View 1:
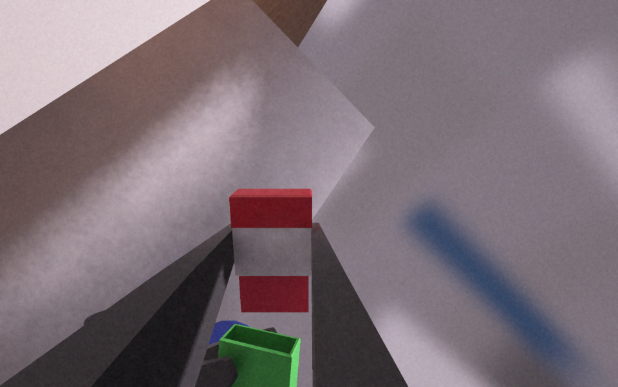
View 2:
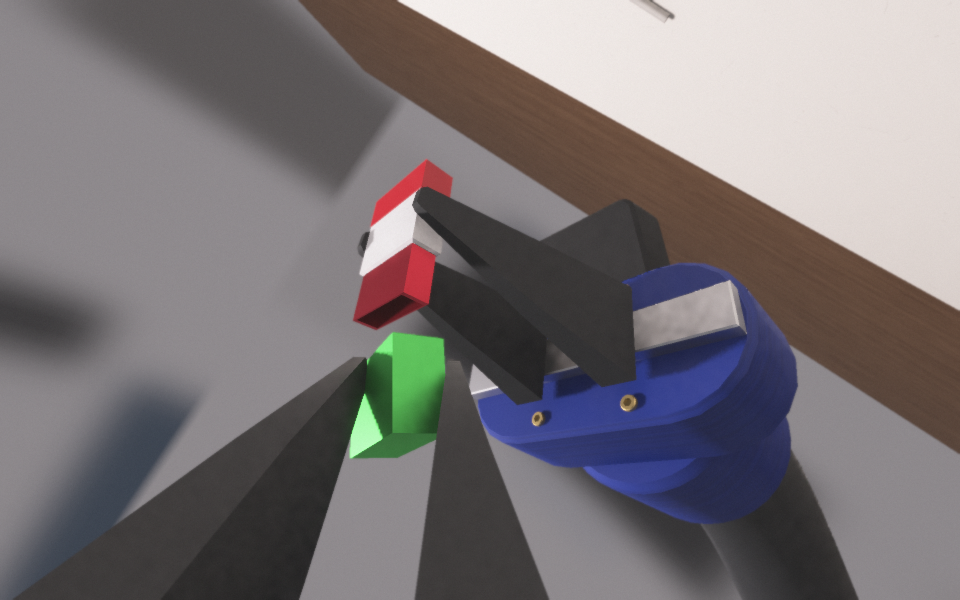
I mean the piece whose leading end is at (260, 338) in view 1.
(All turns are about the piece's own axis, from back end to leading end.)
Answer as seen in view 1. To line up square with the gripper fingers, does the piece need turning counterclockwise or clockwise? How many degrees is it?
27° clockwise
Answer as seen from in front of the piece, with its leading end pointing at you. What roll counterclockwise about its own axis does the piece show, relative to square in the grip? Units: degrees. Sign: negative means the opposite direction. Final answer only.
27
